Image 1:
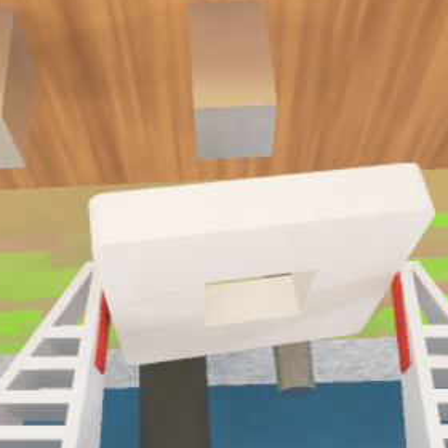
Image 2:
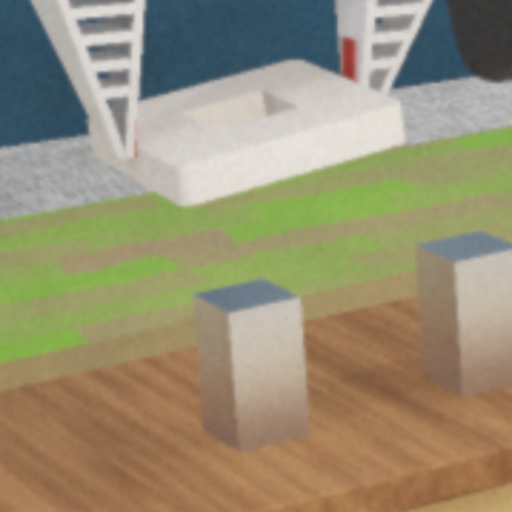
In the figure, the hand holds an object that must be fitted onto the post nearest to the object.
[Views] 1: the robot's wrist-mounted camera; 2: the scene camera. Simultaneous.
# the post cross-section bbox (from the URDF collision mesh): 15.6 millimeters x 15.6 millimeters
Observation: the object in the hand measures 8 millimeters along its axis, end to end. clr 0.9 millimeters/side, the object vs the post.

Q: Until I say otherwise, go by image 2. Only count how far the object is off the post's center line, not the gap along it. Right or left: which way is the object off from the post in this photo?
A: It's off to the right.

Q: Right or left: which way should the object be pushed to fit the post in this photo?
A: It should be pushed to the left.

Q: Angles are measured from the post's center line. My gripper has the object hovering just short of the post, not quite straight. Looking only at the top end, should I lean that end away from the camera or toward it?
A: Away from the camera.

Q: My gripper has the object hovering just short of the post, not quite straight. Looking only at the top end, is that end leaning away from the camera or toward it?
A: Toward the camera.

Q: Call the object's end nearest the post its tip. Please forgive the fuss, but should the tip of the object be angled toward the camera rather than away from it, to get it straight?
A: Yes

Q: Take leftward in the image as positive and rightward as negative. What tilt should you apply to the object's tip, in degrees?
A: 4.9°

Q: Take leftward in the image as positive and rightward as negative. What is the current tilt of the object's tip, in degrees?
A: -4.9°

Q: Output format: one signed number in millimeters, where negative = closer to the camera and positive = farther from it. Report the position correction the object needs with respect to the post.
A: 4

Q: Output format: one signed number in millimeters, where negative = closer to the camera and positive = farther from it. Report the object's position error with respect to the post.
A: -4

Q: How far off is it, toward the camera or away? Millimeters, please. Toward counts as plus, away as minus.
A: +4 mm
